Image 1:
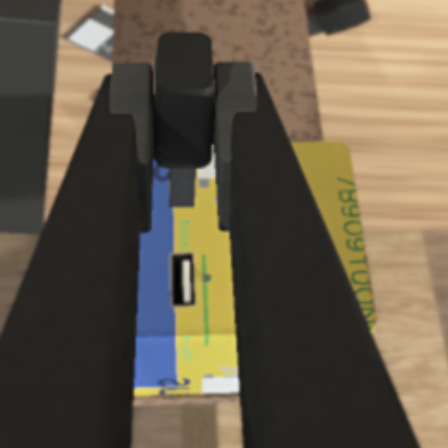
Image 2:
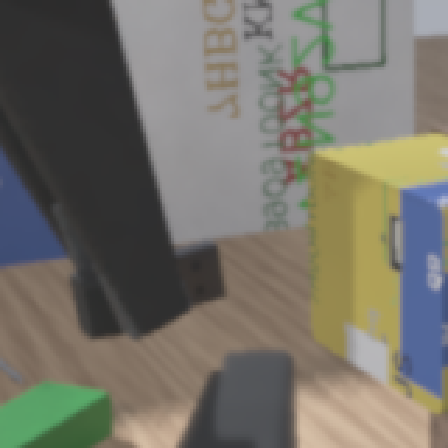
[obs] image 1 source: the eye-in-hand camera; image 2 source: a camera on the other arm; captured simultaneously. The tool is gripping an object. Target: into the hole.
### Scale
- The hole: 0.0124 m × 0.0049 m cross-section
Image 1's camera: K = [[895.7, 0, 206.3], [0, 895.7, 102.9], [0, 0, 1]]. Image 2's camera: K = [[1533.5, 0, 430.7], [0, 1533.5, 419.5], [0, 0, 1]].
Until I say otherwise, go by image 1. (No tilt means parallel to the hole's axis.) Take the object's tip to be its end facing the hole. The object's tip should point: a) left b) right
b

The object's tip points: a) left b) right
a

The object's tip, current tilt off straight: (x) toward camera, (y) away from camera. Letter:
x

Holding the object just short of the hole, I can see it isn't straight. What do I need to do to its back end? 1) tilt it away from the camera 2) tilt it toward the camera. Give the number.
2

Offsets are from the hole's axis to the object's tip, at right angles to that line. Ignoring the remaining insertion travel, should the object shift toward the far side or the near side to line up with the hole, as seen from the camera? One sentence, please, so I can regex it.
It should shift toward the far side.

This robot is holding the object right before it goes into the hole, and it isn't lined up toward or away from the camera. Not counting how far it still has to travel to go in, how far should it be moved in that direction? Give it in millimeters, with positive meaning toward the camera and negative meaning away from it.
-1.6 mm
